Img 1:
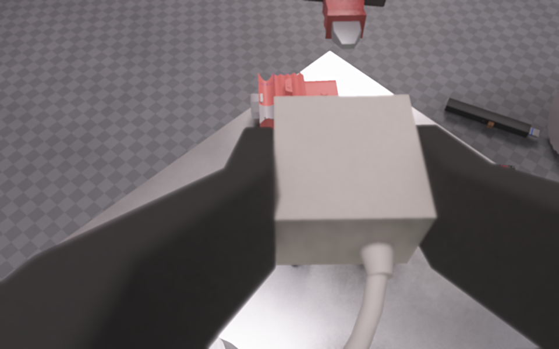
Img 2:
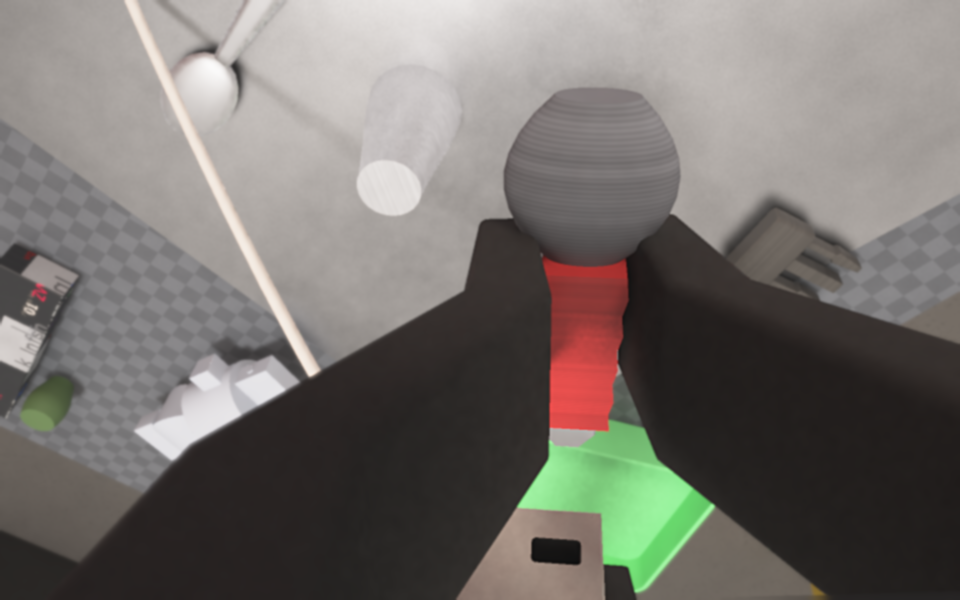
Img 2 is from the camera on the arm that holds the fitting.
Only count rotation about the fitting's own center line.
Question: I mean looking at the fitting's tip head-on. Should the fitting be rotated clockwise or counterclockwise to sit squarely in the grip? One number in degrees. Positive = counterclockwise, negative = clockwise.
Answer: -6.4
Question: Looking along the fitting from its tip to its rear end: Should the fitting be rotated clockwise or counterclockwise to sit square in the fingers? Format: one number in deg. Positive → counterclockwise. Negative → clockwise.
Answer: -6.4
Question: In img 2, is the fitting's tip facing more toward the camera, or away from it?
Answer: Away
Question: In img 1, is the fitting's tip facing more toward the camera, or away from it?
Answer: Toward
